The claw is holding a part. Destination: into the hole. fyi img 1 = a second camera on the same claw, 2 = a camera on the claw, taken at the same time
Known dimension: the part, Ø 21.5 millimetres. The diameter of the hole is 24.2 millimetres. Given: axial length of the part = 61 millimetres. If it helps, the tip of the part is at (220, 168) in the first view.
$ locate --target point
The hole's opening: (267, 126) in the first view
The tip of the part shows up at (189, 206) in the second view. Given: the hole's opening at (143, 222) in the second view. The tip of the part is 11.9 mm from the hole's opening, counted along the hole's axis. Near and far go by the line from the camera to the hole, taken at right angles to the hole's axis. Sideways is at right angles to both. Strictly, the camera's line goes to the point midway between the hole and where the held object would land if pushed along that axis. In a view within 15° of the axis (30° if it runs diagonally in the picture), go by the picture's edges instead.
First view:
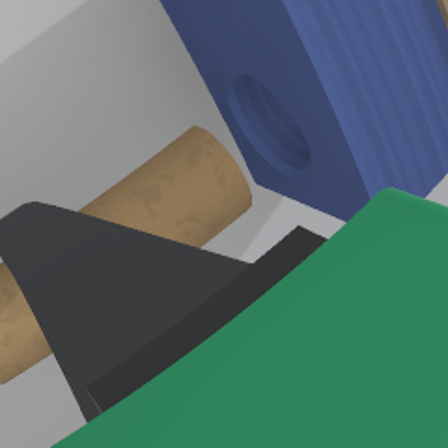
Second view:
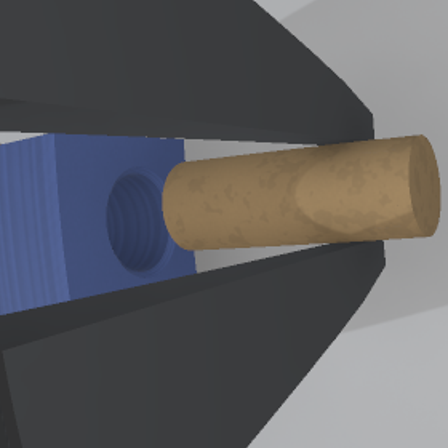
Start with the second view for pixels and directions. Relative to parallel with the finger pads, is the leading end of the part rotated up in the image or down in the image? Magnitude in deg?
0 degrees

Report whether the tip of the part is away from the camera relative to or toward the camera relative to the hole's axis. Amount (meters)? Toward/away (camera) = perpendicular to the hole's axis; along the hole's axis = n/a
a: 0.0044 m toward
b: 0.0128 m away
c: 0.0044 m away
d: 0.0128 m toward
c

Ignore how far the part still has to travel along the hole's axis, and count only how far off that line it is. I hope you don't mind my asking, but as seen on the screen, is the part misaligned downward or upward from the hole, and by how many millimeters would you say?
Upward, 2.7 mm

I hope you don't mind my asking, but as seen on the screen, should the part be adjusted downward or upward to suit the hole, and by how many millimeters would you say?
Downward, 2.7 mm

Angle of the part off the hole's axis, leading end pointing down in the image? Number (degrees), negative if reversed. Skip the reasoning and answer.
-1

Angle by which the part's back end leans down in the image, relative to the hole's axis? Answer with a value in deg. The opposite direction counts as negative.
1
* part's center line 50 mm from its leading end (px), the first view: (22, 310)
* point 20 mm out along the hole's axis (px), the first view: (195, 186)
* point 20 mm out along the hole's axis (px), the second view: (206, 216)
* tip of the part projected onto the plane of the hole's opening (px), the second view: (153, 209)
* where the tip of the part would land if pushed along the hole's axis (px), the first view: (260, 133)

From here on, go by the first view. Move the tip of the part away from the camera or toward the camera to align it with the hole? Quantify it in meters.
toward, 0.0052 m

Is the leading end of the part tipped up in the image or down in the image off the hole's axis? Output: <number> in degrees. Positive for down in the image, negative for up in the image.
1
